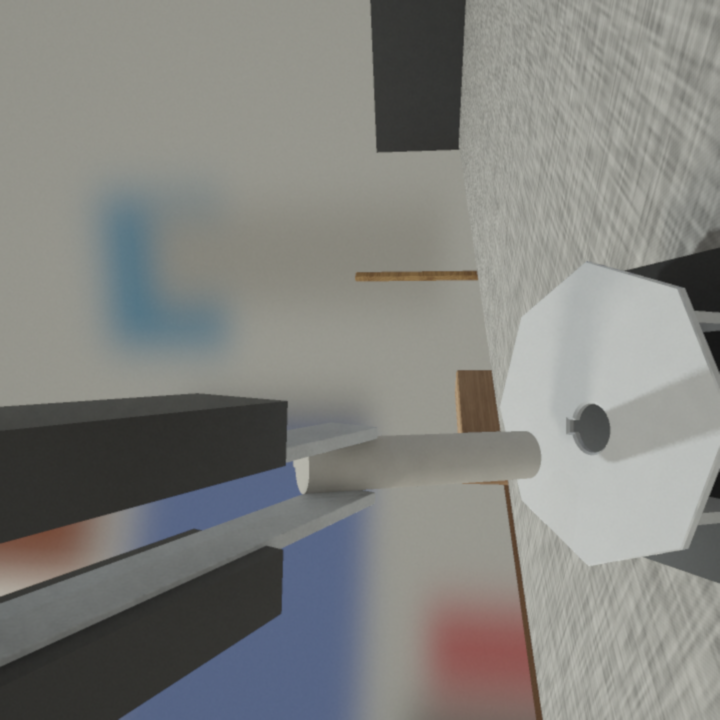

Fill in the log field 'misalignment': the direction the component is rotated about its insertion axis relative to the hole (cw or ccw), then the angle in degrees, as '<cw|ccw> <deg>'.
cw 4

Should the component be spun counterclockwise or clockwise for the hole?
Counterclockwise

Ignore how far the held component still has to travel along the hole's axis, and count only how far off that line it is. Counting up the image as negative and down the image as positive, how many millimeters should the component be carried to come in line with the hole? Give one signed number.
-7.9 mm

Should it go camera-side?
Yes.
